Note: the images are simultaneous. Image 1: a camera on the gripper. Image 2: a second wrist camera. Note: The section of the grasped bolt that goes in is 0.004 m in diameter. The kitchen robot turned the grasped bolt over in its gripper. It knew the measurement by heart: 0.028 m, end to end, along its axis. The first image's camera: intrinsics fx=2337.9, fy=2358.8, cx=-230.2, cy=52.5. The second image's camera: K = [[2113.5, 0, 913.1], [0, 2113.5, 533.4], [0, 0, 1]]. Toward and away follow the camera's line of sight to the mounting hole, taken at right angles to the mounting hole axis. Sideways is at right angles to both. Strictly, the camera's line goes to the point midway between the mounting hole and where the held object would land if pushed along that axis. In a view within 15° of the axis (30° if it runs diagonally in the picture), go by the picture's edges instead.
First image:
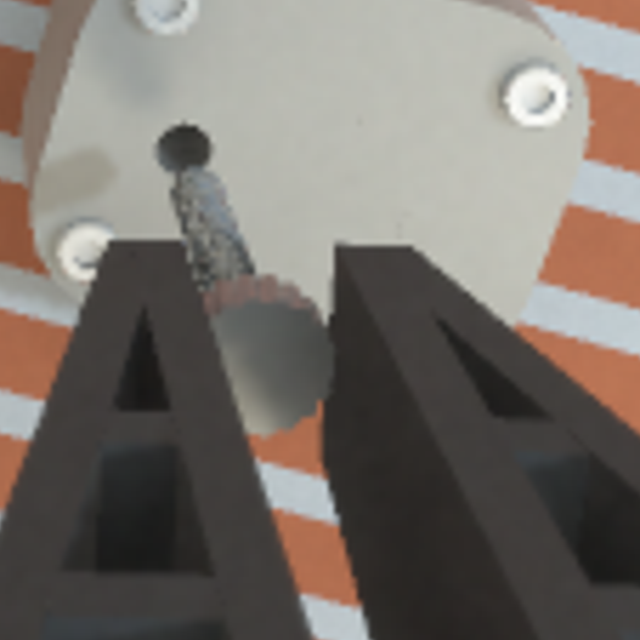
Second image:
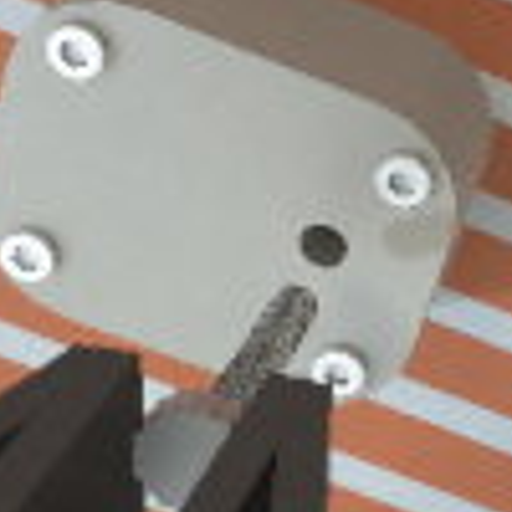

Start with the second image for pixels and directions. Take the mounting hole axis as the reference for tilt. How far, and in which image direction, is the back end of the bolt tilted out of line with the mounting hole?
2° to the left
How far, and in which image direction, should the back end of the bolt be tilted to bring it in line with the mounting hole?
2° to the right
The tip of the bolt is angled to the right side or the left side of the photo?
It is angled to the right side.
